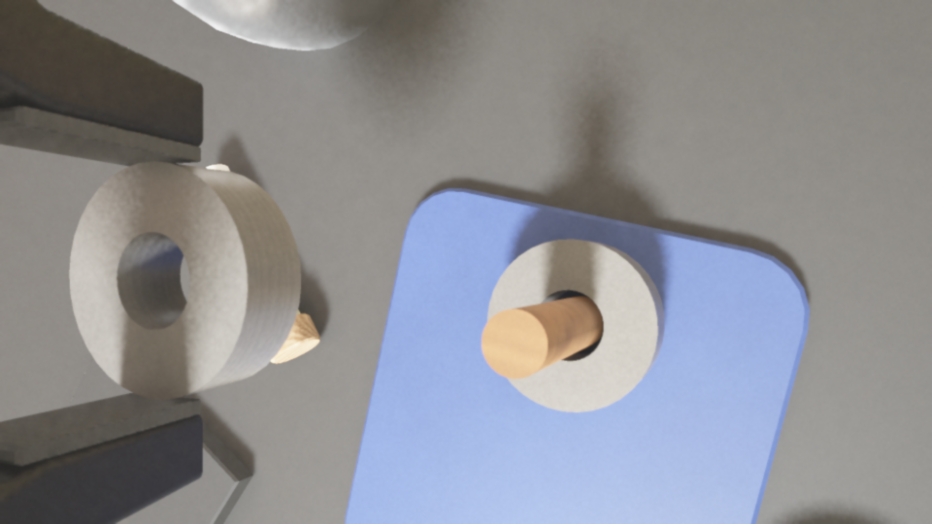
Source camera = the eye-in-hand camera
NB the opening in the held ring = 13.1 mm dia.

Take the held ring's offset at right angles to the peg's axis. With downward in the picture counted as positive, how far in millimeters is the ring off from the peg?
-14.5 mm
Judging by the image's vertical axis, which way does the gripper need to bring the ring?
Down
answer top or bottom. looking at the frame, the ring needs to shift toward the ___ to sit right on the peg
bottom
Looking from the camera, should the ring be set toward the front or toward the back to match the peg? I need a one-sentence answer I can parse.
It should be set toward the front.
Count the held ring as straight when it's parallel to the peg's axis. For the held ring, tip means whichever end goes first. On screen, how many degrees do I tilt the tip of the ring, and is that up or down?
2°, down
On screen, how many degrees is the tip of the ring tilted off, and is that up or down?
2°, up
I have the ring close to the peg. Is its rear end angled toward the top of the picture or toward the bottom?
Bottom
